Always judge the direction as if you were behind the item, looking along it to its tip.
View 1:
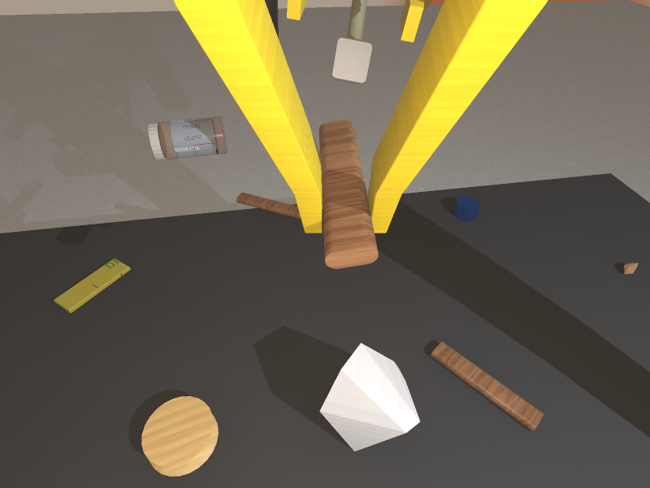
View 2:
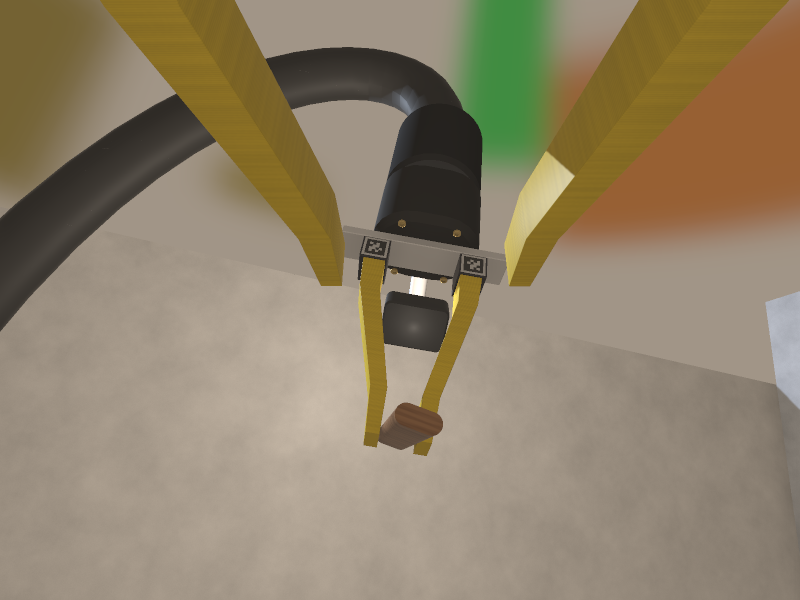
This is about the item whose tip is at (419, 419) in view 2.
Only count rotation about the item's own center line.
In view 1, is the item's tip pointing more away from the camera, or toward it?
away
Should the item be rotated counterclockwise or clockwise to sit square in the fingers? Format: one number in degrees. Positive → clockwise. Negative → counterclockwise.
10
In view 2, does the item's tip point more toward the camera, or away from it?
toward
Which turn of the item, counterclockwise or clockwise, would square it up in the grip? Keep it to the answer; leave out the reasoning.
clockwise
